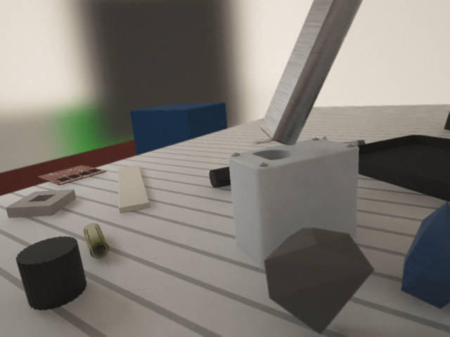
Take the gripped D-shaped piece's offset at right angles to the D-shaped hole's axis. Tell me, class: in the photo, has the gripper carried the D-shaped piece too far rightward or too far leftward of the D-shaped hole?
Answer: It has carried it too far rightward.
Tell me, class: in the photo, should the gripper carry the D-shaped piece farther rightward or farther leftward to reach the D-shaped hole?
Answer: It should carry it farther leftward.
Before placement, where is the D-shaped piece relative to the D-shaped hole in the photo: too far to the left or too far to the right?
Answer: It's too far to the right.
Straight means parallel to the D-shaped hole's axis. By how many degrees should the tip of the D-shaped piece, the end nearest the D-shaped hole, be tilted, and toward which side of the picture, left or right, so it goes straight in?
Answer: 25.8° to the right
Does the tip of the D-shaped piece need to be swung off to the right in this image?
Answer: Yes.
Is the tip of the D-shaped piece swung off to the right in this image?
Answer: No.
